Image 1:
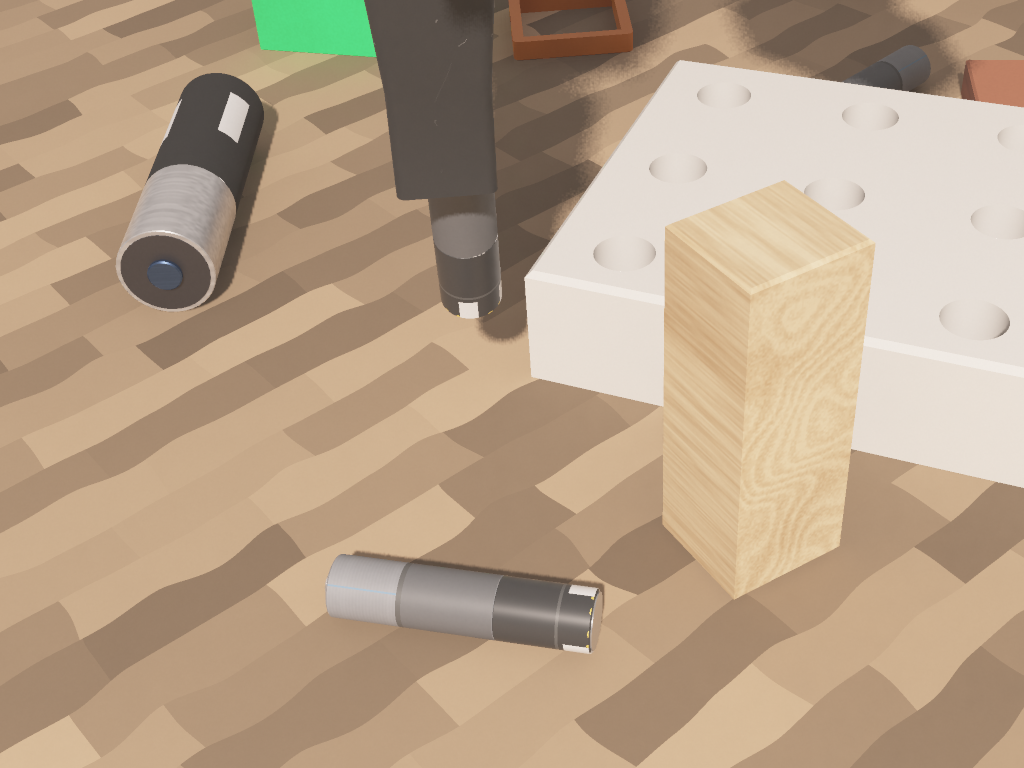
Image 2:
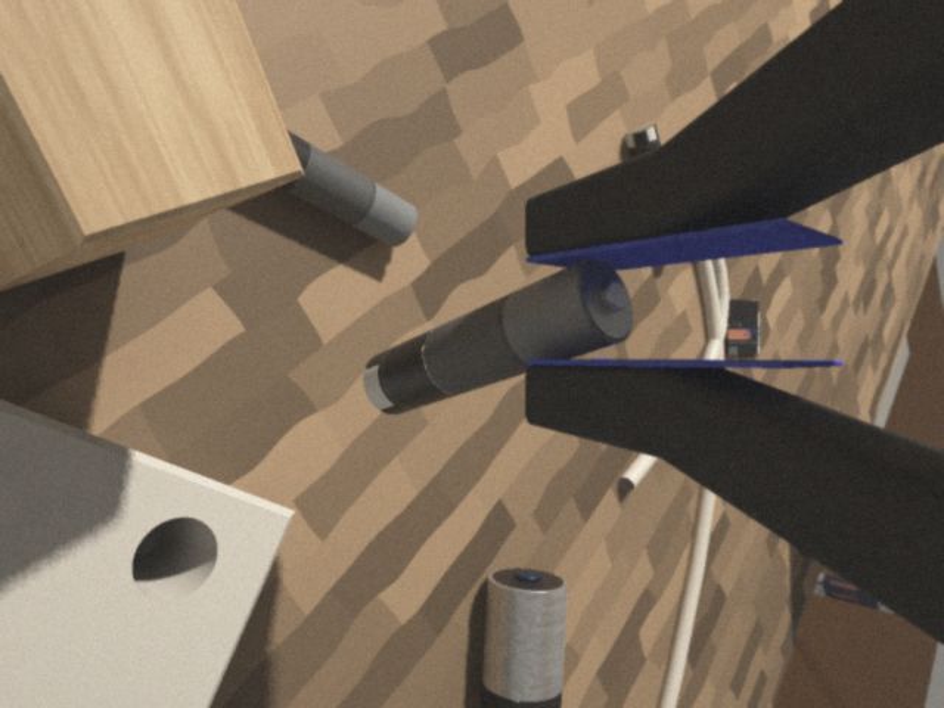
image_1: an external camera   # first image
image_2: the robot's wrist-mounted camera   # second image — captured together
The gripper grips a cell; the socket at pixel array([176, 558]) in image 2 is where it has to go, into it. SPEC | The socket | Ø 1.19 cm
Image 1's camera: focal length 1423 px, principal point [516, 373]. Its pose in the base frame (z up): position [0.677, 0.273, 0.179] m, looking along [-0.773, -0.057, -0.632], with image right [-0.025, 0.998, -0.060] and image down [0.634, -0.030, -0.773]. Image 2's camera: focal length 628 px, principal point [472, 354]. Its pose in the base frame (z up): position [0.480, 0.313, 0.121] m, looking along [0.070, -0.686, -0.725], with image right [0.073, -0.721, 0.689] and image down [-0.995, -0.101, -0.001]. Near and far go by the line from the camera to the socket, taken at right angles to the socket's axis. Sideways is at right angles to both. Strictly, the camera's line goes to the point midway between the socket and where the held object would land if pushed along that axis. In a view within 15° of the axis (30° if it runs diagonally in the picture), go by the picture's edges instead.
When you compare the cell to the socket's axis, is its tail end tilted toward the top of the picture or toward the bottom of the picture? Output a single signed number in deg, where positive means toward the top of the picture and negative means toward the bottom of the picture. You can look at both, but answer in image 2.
14
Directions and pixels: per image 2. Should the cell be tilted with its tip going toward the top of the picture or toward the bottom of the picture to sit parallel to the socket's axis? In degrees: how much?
Up, 14°
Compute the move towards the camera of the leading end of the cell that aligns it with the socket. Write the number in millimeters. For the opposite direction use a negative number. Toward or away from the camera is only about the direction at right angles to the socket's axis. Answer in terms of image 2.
19.1
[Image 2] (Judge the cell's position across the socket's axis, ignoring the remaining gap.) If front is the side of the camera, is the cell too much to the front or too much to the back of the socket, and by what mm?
Too much to the back, 19.1 mm.
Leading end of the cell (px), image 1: [471, 295]
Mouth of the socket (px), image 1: [624, 253]
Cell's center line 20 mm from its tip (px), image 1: [463, 216]
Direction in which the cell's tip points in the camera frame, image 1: [0.04, 0.59, 0.81]
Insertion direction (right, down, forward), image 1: [0.06, 0.77, 0.63]
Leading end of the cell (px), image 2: [389, 384]
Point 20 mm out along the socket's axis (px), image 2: [234, 597]
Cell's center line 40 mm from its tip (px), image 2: [581, 309]
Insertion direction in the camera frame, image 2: [-0.69, 0.00, 0.72]
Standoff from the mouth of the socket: 11.3 mm
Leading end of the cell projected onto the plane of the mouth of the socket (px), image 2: [351, 381]
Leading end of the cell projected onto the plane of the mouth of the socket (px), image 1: [476, 347]
